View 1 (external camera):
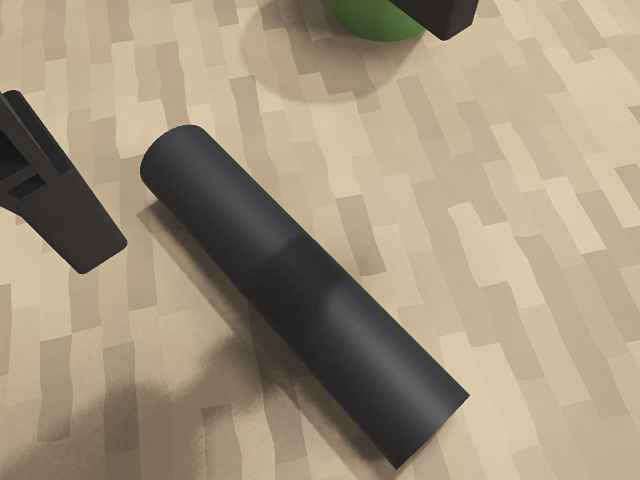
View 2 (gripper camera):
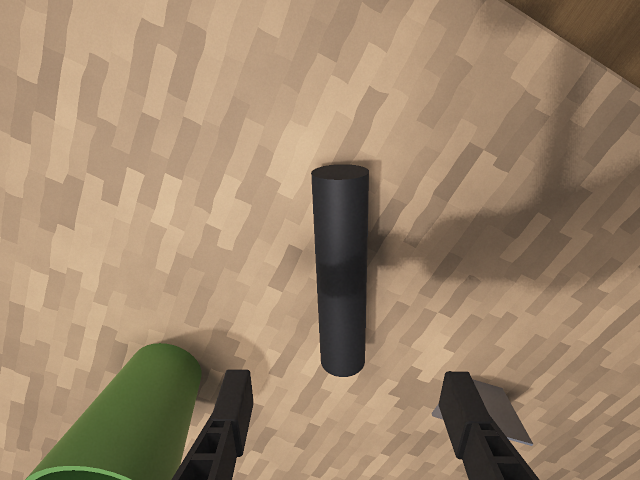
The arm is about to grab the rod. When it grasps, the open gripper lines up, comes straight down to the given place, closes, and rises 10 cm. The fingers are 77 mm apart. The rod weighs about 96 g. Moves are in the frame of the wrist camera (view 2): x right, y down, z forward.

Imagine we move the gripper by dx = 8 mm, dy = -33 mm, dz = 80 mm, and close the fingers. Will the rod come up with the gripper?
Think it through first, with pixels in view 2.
Open fingertips: (289, 282) and (410, 283)
Their height above the table: 16 mm
Way in: clear.
The fingers overlap it by 16 mm from their tips.
Width at the pads: 31 mm
Once gripped, the pads press on it head-on.
Weight: about 96 g
Center of mass: (341, 278), 4 mm horizontally from the middle of where it's gripped
The pads can hold that.
Answer: Yes.
